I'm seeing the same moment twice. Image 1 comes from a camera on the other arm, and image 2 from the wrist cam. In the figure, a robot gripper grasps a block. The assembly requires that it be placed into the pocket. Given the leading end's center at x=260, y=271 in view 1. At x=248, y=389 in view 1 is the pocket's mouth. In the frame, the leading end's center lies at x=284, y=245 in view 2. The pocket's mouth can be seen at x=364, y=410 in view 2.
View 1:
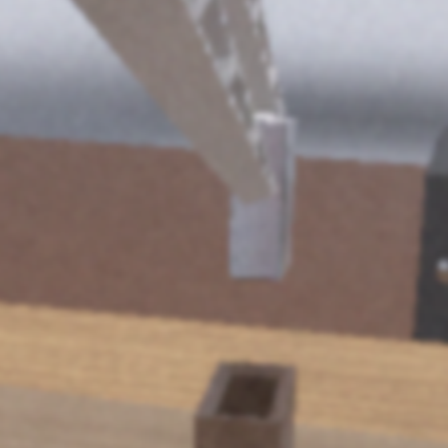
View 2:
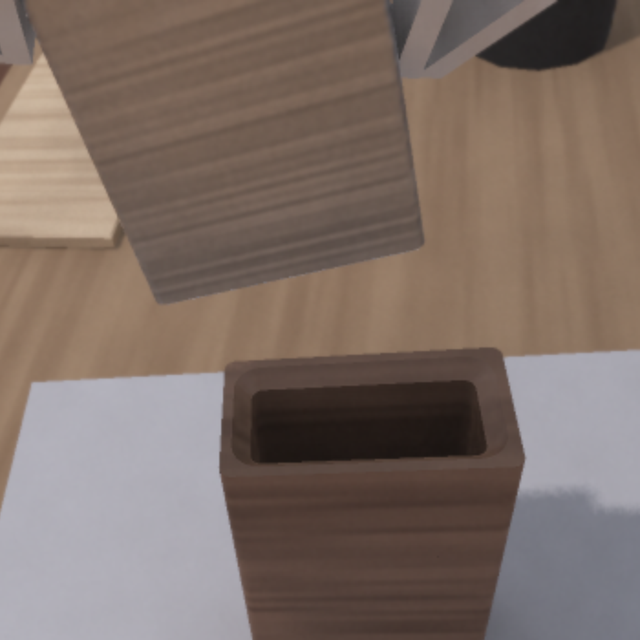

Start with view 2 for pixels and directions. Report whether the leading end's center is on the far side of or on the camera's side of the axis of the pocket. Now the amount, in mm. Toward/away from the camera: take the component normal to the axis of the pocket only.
1 mm to the far side
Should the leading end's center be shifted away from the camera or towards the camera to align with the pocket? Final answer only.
Towards
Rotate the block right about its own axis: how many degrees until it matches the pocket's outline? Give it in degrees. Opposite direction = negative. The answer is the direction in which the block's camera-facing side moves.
-2
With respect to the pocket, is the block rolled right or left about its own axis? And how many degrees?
2 degrees right
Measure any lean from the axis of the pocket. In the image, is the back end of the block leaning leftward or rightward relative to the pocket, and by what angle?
Leftward, 9°
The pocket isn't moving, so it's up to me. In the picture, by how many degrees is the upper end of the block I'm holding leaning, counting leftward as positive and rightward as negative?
9°
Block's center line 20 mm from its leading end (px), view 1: x=264, y=176
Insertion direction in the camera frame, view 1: [-0.04, 0.93, 0.36]
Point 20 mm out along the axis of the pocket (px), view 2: x=364, y=277
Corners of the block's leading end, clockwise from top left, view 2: x=166, y=242, x=407, y=185, x=421, y=249, x=161, y=305
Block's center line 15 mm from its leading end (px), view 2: x=245, y=110
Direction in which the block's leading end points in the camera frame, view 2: [0.30, 0.62, 0.73]
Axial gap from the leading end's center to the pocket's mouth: 24 mm
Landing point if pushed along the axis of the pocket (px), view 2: x=297, y=406
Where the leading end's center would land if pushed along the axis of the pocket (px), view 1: x=257, y=376
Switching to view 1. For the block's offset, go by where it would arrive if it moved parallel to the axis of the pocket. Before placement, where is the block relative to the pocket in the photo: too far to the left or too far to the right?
It's too far to the right.
